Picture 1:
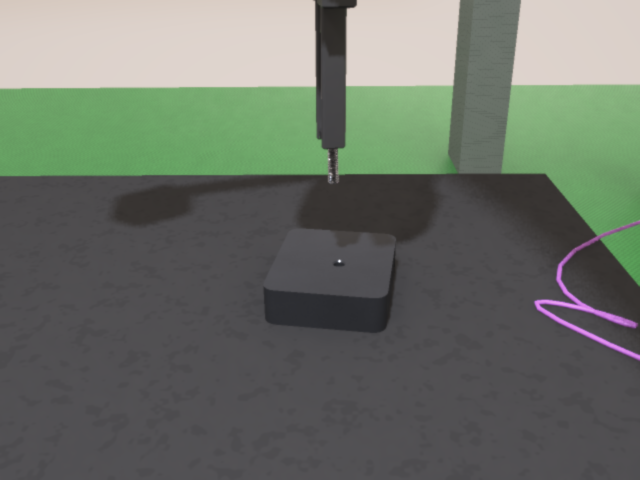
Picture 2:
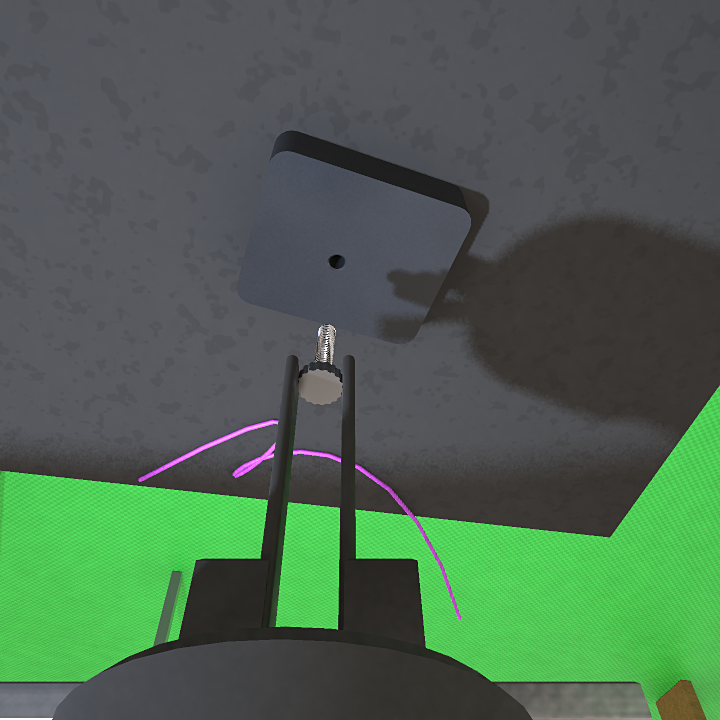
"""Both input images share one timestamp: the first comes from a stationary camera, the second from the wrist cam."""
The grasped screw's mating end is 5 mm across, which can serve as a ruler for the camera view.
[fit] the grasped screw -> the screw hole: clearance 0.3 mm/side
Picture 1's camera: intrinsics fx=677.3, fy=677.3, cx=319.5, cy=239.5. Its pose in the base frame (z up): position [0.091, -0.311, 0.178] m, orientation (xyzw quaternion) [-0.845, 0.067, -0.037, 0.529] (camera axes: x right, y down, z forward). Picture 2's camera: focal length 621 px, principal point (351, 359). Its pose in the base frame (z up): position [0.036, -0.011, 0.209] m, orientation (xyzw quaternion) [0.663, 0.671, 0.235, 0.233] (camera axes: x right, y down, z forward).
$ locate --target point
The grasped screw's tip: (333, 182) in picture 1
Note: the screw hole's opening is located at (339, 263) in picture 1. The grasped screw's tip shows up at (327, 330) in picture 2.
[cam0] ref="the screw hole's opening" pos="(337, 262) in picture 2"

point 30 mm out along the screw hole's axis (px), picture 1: (339, 208)
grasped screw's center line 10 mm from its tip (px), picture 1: (332, 162)
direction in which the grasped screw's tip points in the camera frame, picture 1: [0.03, 0.88, 0.48]
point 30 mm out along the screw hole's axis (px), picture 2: (335, 311)
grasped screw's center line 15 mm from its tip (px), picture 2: (323, 362)
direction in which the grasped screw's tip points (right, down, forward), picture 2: [0.04, -0.60, 0.80]
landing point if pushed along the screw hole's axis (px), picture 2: (331, 254)
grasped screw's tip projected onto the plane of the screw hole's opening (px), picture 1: (333, 265)

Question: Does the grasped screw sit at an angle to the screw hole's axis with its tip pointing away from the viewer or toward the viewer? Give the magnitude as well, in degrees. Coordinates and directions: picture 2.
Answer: away, 1.3 degrees

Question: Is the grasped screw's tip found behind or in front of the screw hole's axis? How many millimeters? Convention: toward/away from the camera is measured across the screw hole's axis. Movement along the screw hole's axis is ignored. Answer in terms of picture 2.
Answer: in front, 3.2 mm

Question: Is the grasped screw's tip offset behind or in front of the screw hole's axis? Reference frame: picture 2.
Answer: in front

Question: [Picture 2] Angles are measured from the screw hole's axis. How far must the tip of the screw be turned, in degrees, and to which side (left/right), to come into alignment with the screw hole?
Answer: 2.4 degrees, left

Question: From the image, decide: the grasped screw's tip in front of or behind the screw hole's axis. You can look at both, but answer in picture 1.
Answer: in front

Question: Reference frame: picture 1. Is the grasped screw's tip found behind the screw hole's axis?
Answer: no

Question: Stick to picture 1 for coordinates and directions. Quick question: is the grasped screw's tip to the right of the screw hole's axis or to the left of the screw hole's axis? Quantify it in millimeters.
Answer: left, 2.9 mm

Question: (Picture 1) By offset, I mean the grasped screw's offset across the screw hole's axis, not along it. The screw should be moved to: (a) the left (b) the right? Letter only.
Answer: b
